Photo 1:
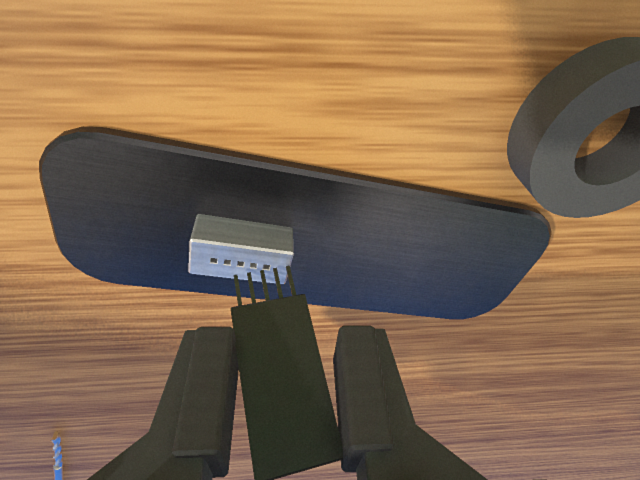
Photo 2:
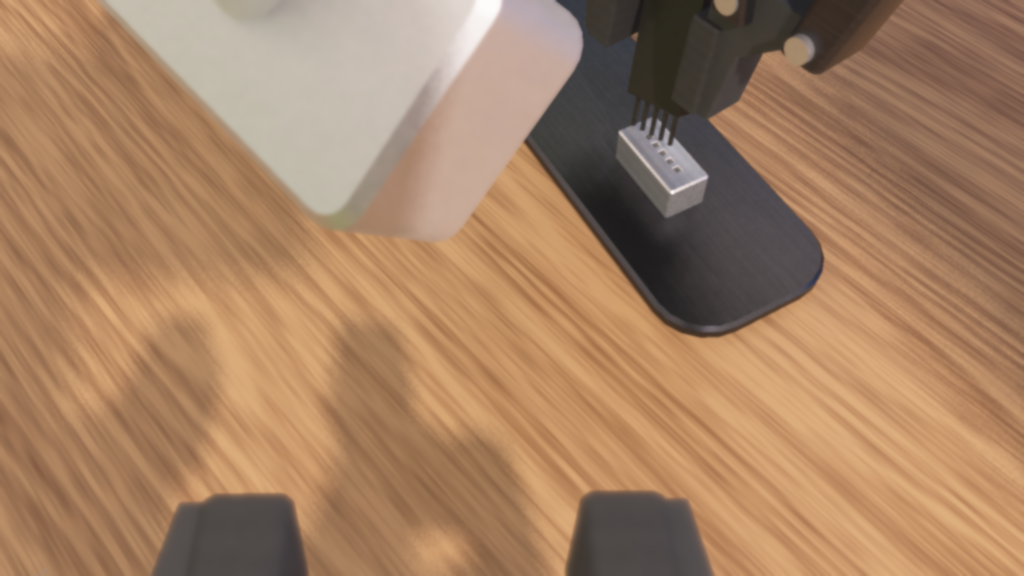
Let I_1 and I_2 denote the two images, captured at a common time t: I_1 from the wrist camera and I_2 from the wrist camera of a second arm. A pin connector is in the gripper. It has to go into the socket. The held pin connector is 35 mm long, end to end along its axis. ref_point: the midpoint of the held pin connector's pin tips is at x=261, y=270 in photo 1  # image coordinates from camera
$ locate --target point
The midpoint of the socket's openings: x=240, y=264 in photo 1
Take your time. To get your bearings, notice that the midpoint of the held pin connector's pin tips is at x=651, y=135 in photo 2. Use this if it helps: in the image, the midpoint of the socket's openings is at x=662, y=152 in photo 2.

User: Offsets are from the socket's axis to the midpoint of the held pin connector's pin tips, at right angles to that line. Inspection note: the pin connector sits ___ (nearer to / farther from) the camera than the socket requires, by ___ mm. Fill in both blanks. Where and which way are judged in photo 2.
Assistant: Farther from, 3.0 mm

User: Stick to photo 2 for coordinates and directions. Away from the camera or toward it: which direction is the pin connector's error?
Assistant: Away from the camera.

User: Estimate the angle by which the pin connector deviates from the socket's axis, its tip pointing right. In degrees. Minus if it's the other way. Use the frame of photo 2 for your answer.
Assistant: -2

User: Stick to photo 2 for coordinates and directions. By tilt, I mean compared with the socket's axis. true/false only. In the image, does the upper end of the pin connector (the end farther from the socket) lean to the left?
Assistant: false

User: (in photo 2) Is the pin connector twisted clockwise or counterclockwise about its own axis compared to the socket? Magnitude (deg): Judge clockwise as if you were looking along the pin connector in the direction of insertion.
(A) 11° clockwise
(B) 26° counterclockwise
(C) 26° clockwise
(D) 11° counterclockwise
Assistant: D

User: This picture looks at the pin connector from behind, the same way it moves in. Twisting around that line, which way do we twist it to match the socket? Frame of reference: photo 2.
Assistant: Clockwise.

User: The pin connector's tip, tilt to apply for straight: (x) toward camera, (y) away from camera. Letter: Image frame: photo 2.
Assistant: y
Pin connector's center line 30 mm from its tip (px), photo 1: x=294, y=438
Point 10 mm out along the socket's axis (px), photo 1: x=235, y=304
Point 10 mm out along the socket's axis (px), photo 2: x=669, y=117
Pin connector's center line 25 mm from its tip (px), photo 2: x=676, y=14
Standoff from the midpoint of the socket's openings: 1.3 mm
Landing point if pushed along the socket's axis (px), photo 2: x=650, y=139
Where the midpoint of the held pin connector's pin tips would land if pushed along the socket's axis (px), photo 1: x=262, y=266
